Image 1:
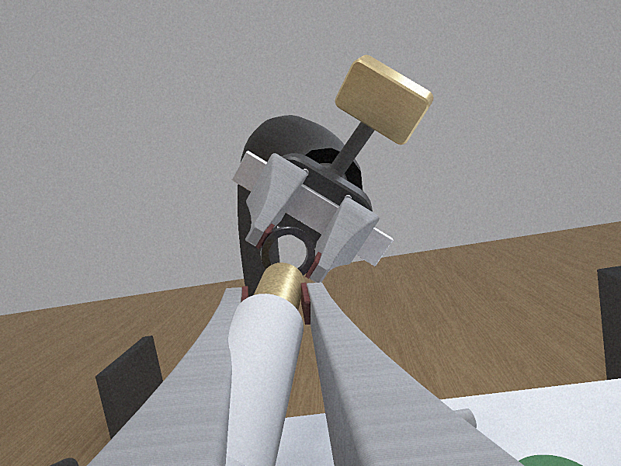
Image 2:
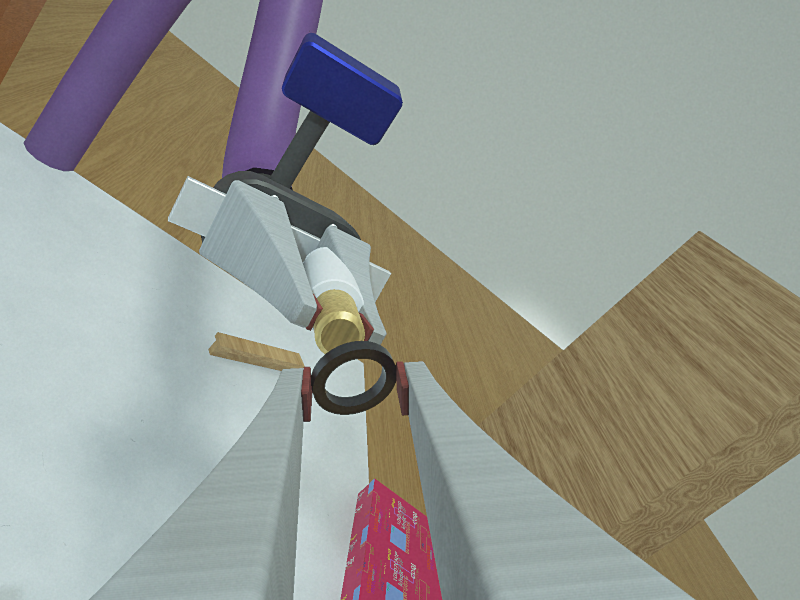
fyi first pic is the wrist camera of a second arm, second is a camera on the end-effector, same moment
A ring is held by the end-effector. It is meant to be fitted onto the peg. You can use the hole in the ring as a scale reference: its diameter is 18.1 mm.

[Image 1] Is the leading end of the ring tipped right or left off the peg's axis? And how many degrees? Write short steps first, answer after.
Leading end at x=288, y=254
10 mm back along its center line: x=285, y=250
If it were straight, that would be at x=291, y=245
The difference has a component of 4.3 px left
At about 2.08 px/mm, that's 4.3 / 2.08 = 2.1 mm
Its back end leans asin(2.1 / 10) = 12° that way, so its leading end points right
Answer: right, 12°

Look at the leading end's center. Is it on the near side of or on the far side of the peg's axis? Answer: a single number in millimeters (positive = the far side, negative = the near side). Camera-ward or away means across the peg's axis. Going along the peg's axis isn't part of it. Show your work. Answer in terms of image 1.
Image 1: leading end at x=288, y=254, peg at x=283, y=279
Image 2: leading end at x=352, y=374, peg at x=340, y=337
Let g be the gap along the axis, d the offset away from image 1's camera, and s the offset to the right in image 1
s ≈ -1.8 mm
In image 1 it looks 11.7 mm out along the axis: 0.48 g - 0.88 d - 0.01 s = 11.7
In image 2 it looks 11.3 mm out along the axis: 0.35 g + 0.88 d - 0.31 s = 11.3
Solving: g = 27.0 mm, d = 1.5 mm
Answer: 1.5

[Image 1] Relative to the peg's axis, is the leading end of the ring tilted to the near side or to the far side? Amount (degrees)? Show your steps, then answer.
Leading end at x=288, y=254
10 mm back along its center line: x=285, y=250
If it were straight, that would be at x=291, y=245
The difference has a component of 5.4 px to the far side
At about 1.89 px/mm, that's 5.4 / 1.89 = 2.9 mm
Its back end leans asin(2.9 / 10) = 17° that way, so its leading end points to the near side
Answer: near side, 17°

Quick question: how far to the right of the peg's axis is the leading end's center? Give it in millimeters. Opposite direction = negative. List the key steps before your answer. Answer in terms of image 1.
Leading end at x=288, y=254, peg at x=283, y=279
Gap along the axis ≈ 27.1 mm
Pushed straight on, it lands at x=278, y=281
Its miss has a component of 4.5 px left
Scale that way ≈ 2.49 px/mm
Offset = 4.5 / 2.49 = 1.8 mm
Answer: -1.8
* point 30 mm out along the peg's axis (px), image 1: x=294, y=250
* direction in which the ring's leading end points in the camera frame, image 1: [0.19, 0.16, -0.97]
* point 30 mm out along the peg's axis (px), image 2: x=348, y=372
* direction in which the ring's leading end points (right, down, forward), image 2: [-0.32, -0.56, 0.77]
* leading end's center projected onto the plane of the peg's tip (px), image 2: x=345, y=341

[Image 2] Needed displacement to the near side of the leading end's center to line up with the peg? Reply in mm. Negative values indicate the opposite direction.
2.1

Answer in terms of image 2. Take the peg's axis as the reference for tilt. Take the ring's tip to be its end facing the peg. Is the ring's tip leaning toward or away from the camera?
It's leaning toward the camera.
